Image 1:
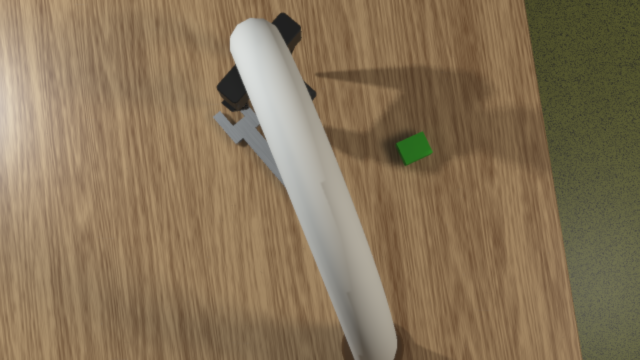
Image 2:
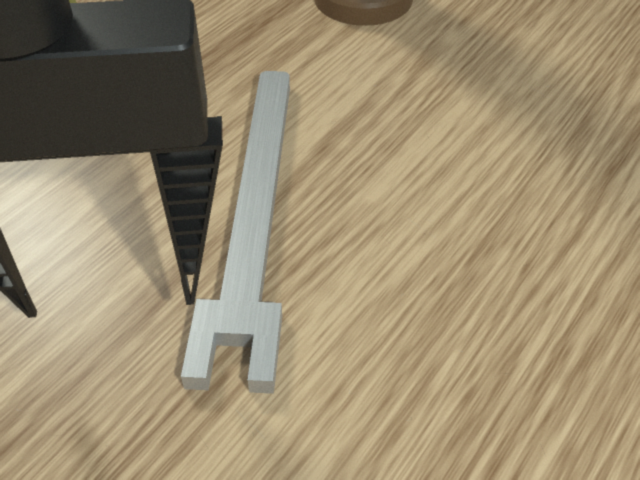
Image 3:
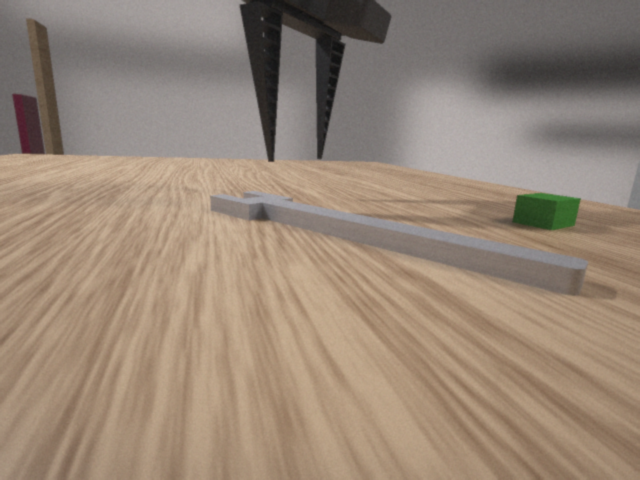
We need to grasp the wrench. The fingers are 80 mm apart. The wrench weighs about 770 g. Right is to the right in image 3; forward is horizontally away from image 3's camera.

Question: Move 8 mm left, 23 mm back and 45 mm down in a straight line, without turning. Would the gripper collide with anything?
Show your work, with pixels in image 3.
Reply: Path of the gripper's tip: [297, 160] to [286, 208]
Height above the table: 44 mm to -1 mm
After 35 mm, a finger hits the wrench at [265, 197].
Answer: Yes
